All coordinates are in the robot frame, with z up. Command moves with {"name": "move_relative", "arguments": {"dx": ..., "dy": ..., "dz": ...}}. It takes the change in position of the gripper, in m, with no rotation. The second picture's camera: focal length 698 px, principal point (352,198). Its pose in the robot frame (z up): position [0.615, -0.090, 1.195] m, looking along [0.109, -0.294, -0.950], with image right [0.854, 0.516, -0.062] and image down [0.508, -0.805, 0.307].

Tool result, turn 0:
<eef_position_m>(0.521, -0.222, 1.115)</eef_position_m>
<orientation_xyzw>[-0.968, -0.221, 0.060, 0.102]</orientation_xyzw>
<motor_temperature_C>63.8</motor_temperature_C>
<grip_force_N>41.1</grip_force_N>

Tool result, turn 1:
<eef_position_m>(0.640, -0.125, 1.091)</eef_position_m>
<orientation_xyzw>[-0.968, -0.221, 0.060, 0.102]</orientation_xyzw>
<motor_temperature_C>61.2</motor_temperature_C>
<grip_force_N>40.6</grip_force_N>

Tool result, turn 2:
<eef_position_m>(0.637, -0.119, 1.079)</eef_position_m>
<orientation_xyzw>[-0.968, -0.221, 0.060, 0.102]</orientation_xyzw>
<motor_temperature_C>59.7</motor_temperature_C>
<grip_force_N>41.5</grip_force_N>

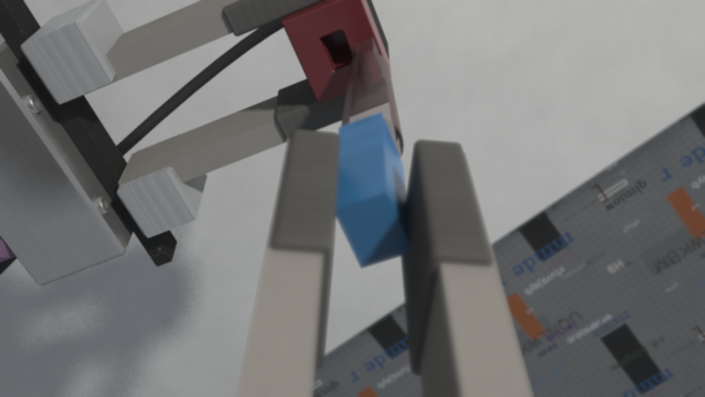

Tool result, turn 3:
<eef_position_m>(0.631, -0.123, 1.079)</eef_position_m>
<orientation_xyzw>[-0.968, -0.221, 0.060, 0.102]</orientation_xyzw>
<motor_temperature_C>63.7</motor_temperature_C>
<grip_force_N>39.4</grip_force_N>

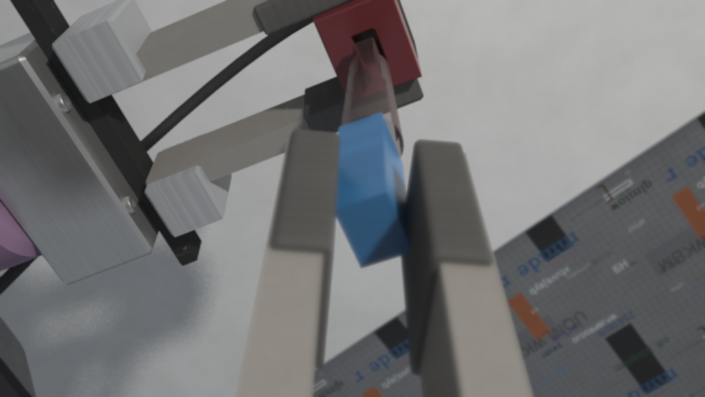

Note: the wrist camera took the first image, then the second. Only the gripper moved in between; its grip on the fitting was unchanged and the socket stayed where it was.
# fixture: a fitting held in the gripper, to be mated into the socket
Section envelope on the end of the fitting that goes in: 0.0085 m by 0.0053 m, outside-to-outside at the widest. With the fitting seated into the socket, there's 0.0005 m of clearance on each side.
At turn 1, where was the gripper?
(0.640, -0.125, 1.091)

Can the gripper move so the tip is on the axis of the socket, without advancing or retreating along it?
{"name": "move_relative", "arguments": {"dx": 0.000, "dy": 0.000, "dz": 0.000}}
